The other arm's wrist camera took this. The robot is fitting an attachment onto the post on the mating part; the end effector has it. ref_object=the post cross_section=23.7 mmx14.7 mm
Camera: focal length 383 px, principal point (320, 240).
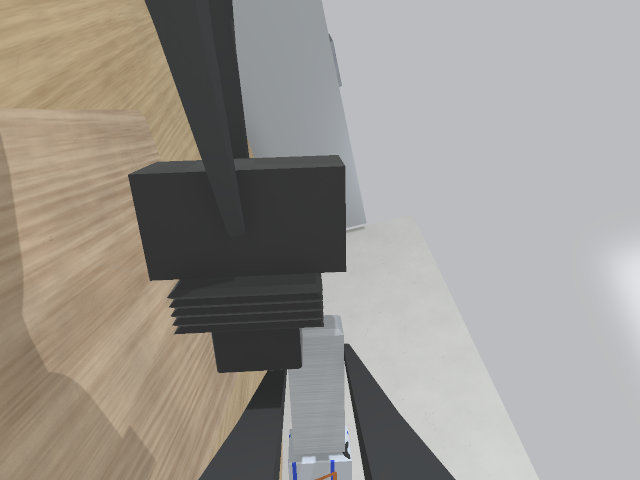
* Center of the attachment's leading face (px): (262, 353)
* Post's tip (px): (314, 322)
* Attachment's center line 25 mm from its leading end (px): (256, 290)
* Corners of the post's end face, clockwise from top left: (291, 316), (336, 314), (338, 328), (290, 330)
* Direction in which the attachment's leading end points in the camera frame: [0.03, 0.94, 0.35]
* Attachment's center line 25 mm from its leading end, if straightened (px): (256, 290)
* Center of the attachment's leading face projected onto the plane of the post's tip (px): (263, 363)
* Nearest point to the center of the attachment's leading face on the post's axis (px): (313, 313)
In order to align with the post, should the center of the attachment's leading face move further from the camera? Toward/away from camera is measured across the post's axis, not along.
Yes
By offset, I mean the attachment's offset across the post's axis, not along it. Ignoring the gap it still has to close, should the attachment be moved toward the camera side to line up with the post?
No
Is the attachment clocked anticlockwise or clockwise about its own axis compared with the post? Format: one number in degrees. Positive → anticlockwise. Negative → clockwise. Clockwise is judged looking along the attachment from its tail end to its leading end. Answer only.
0
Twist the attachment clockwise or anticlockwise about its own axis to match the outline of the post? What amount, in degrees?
0°
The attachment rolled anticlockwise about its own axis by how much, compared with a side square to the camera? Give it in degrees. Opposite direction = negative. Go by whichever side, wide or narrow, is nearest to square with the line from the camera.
-9
